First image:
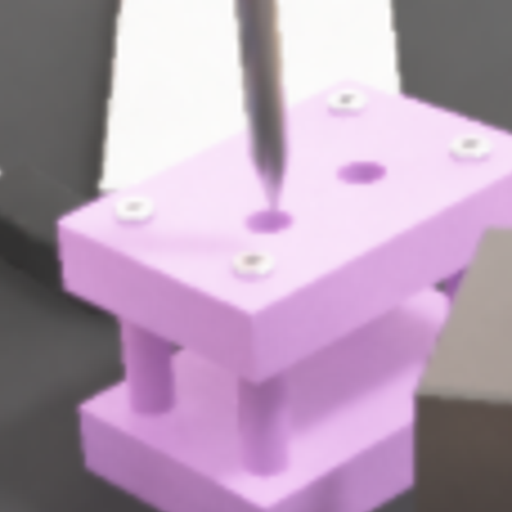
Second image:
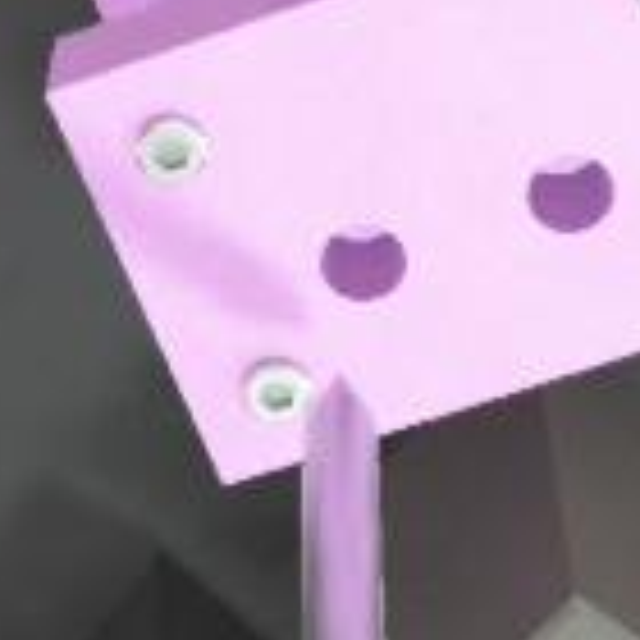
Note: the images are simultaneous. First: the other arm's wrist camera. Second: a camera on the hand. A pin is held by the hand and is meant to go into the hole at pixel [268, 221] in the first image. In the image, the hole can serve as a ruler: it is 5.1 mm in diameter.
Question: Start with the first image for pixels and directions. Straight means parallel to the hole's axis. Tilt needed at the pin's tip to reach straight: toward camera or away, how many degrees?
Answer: Away, 2°

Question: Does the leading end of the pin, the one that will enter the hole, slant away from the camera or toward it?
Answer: toward

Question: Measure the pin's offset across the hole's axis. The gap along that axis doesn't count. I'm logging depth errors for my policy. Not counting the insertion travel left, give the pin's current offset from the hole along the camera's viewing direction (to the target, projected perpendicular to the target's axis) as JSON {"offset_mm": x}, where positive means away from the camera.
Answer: {"offset_mm": -5.5}

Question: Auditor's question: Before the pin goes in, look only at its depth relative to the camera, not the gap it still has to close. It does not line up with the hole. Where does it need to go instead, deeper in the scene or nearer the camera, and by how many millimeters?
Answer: Deeper in the scene, 5.5 mm

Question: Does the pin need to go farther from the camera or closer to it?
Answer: Farther from the camera, by 5.5 mm.

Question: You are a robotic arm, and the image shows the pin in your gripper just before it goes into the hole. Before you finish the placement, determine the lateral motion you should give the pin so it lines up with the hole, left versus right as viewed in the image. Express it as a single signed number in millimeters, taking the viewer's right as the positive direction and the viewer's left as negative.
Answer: -0.7 mm

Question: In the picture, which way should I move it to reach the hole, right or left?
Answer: left
